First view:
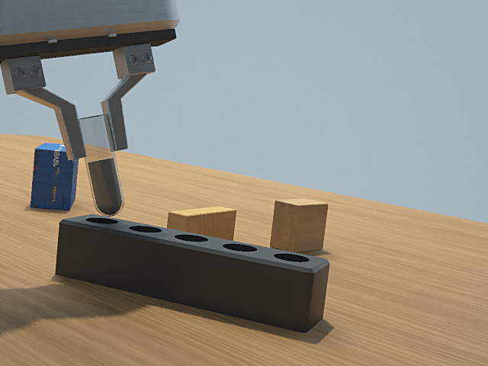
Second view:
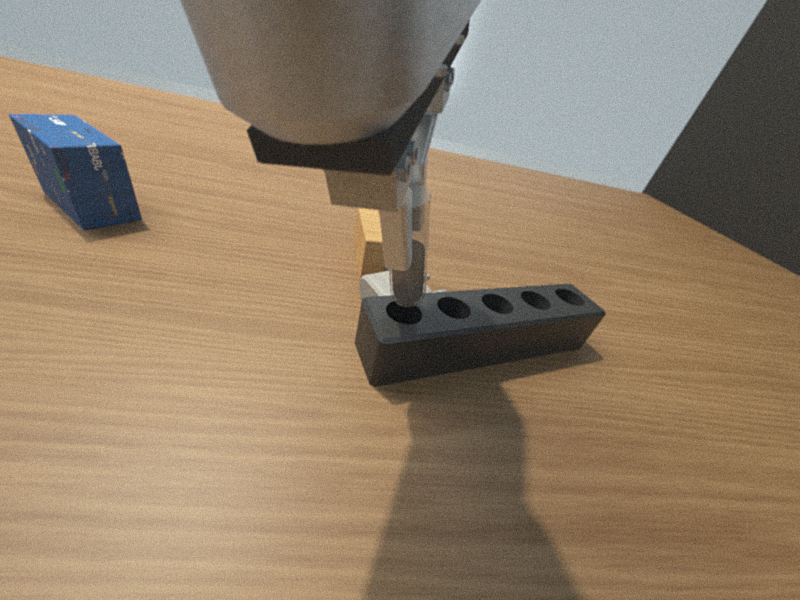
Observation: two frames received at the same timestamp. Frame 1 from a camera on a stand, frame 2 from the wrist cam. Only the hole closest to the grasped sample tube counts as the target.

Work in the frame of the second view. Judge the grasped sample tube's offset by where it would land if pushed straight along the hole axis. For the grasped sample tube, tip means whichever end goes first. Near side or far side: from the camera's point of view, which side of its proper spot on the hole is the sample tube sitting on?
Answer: Far side
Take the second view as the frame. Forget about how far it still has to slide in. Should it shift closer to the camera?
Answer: Yes
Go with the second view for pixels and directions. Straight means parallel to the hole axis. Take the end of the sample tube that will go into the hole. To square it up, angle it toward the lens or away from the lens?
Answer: Toward the lens
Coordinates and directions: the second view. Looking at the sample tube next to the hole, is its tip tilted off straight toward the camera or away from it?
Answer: Its tip is tilted off away from the camera.
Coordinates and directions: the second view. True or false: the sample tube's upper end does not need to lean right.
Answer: false
